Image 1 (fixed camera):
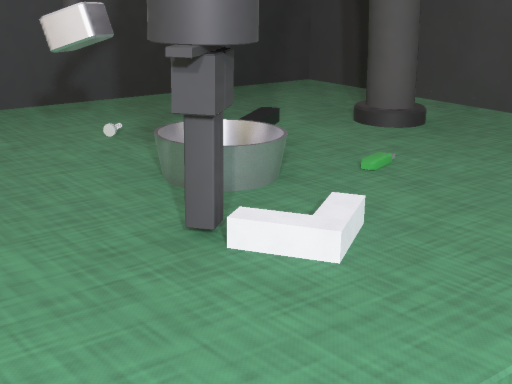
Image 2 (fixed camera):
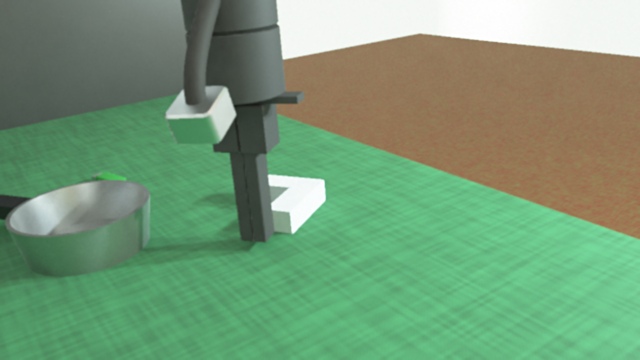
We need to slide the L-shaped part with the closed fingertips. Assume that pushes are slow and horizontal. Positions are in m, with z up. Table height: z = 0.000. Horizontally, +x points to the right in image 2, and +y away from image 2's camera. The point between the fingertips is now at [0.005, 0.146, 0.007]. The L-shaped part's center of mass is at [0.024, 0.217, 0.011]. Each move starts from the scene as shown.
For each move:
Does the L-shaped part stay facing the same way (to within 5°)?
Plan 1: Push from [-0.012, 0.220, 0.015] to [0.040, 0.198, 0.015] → No
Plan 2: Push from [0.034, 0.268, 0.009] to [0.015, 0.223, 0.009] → No
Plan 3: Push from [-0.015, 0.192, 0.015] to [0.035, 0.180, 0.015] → No
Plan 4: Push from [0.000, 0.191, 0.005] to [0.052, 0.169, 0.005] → No
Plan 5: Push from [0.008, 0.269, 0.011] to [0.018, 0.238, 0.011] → No
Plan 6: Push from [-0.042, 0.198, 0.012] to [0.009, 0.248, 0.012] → No
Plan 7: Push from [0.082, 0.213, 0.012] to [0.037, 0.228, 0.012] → No
